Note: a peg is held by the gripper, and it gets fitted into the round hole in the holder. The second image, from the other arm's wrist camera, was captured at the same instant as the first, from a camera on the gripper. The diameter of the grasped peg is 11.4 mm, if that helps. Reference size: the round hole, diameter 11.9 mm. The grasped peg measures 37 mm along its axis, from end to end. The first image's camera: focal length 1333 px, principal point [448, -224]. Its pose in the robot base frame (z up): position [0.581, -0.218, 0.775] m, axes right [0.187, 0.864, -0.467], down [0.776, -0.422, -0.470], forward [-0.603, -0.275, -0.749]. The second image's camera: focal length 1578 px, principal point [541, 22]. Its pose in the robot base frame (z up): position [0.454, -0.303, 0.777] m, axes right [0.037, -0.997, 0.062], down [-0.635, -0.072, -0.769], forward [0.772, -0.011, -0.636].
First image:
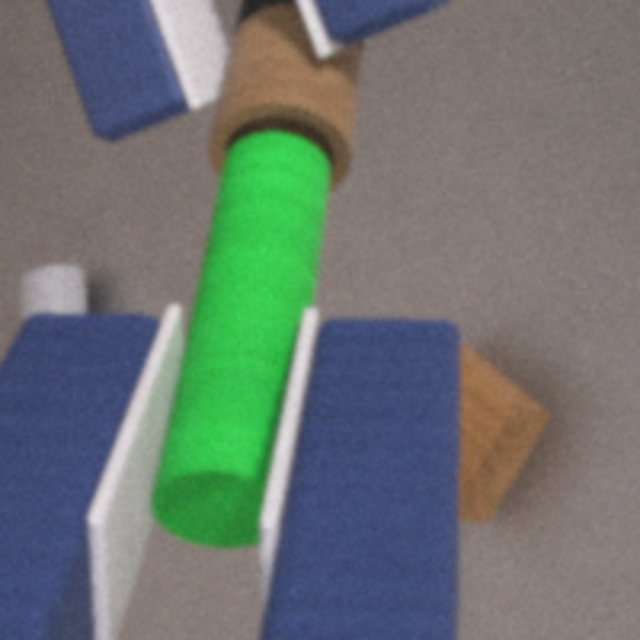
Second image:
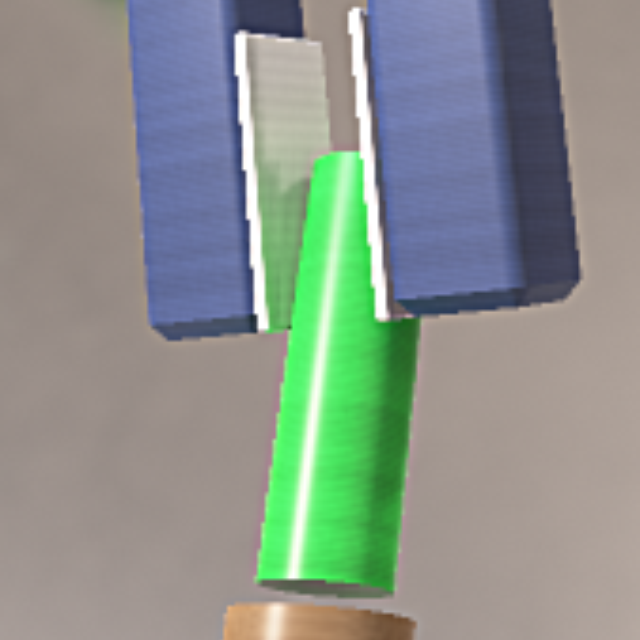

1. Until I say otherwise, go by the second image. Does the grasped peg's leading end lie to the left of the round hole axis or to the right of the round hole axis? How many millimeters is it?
0.0 mm

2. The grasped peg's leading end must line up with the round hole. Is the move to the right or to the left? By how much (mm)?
0.0 mm

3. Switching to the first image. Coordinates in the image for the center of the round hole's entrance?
[279, 156]

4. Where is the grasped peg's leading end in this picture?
[277, 171]

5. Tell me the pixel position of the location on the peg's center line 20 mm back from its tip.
[248, 335]

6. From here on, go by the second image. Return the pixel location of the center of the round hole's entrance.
[321, 615]

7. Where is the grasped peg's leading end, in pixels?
[325, 588]

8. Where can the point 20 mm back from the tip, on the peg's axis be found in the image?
[353, 349]

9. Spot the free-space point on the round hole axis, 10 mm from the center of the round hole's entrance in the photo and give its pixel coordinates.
[336, 490]

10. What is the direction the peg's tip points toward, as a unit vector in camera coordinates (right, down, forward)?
[-0.06, 0.89, -0.45]

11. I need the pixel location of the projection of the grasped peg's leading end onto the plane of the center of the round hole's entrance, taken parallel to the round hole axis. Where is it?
[322, 615]

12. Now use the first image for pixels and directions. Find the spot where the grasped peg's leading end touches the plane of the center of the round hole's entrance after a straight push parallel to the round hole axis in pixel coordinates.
[279, 156]
